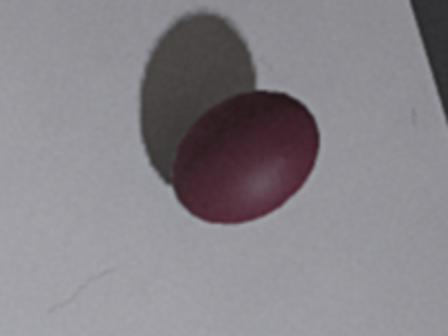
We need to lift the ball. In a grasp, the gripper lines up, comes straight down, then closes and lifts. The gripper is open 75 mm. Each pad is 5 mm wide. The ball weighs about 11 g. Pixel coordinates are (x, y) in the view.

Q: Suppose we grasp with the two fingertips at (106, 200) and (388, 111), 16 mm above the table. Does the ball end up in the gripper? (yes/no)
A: yes
